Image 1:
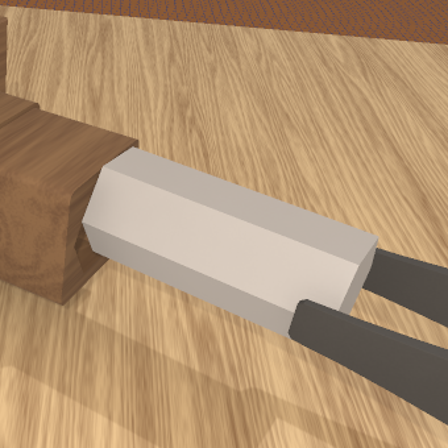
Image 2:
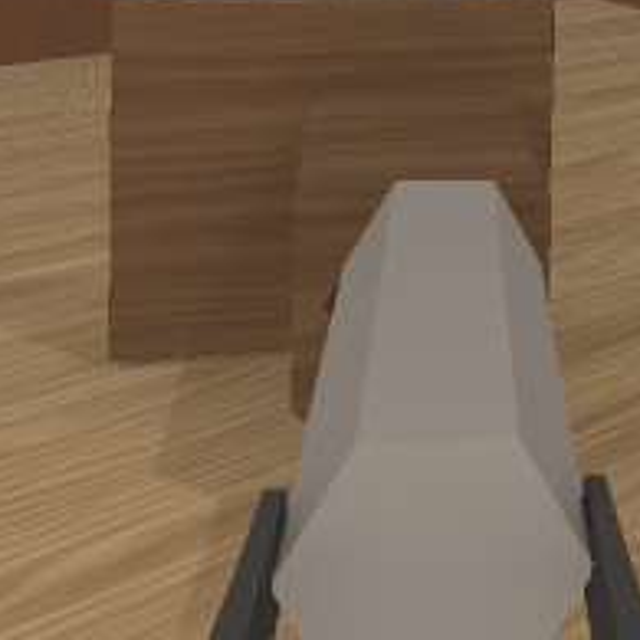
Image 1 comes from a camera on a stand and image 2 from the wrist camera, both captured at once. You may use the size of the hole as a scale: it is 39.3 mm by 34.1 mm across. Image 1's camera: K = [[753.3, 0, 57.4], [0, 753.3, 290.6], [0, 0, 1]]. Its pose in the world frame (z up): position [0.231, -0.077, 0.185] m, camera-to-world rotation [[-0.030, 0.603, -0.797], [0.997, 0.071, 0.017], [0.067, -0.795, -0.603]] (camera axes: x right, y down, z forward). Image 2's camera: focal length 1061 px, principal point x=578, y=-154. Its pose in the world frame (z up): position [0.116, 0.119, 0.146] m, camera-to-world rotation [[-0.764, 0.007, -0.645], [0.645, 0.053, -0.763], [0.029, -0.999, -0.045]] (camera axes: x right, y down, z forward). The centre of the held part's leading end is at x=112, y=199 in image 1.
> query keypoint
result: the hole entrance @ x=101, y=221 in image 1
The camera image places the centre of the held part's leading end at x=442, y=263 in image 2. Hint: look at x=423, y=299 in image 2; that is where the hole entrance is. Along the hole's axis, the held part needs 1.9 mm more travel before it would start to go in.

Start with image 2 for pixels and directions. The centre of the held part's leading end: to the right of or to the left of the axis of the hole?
right
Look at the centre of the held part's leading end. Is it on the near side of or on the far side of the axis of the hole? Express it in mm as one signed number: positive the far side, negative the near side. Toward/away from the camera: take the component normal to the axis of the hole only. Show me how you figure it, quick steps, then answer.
Image 2: tip at x=442, y=263, hole at x=423, y=299
Image 1: tip at x=112, y=199, hole at x=101, y=221
Let g be the gap along the axis, d the offset away from image 2's camera, and s the offset to the right in image 2
s ≈ 4.8 mm
In image 2 it looks -5.8 mm out along the axis: 0.44 g + 0.9 d - 0.02 s = -5.8
In image 1 it looks 1.2 mm out along the axis: 0.94 g + 0.24 d + 0.25 s = 1.2
Solving: g = 1.8 mm, d = -7.2 mm
Final answer: -7.2
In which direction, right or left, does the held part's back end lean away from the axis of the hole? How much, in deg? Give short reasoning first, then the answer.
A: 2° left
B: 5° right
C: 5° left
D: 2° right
Tip at x=442, y=263
50 mm back along its center line: x=439, y=407
If it were straight, that would be at x=467, y=404
The difference has a component of 28.8 px left
At about 6.66 px/mm, that's 28.8 / 6.66 = 4.3 mm
Its back end leans asin(4.3 / 50) = 5° that way, so its tip points right
Final answer: C
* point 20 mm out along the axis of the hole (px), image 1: x=152, y=239
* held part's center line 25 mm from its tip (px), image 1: x=175, y=224
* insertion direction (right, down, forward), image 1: [-0.86, -0.35, 0.37]
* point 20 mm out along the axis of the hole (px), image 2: x=430, y=350
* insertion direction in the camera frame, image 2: [-0.20, -0.05, 0.98]
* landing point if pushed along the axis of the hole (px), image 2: x=442, y=259
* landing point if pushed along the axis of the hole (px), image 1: x=107, y=197
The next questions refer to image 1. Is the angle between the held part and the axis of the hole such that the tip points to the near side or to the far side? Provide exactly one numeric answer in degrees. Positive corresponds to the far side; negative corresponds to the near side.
+4
